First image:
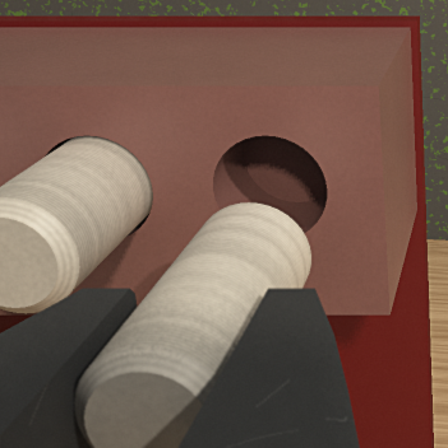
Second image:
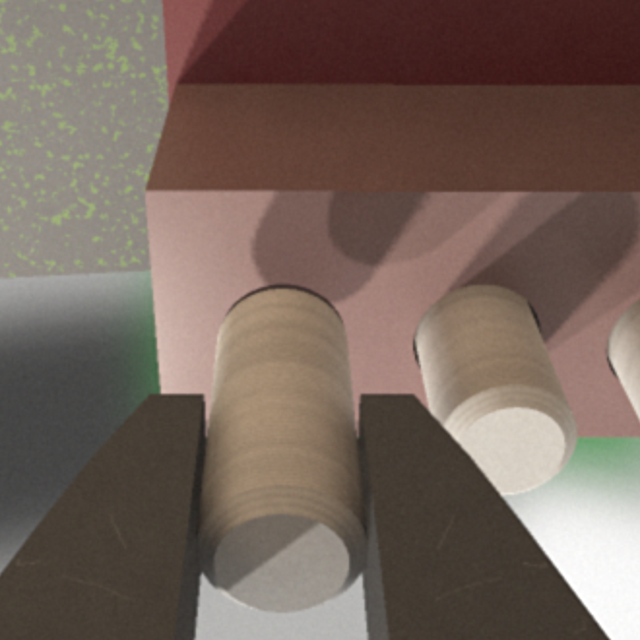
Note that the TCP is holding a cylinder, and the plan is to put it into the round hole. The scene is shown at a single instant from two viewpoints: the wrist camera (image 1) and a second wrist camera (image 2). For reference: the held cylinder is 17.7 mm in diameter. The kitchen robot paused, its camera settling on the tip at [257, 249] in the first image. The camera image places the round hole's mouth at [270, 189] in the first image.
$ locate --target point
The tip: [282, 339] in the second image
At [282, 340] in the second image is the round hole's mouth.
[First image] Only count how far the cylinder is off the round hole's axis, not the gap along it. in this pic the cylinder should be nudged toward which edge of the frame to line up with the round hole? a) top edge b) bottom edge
a
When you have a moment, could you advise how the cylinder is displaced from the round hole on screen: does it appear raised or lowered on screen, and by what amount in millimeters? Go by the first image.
Lowered, 6.2 mm
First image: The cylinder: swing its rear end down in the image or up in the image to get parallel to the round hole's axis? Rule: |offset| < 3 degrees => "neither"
neither
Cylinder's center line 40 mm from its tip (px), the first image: [161, 403]
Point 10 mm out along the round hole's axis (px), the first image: [253, 213]
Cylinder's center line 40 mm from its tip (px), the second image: [281, 537]
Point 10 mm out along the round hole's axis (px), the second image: [282, 377]
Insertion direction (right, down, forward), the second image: [0.00, -0.57, 0.82]
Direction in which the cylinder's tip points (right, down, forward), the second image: [0.00, -0.57, 0.82]
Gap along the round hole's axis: 9.9 mm
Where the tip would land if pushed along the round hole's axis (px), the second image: [282, 303]
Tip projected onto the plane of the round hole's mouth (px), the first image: [273, 223]
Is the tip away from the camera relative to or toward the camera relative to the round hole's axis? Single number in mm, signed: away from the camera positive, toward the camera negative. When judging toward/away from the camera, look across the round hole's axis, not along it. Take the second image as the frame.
-6.2
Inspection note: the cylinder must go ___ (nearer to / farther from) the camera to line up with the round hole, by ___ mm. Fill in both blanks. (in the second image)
Farther from, 6.2 mm
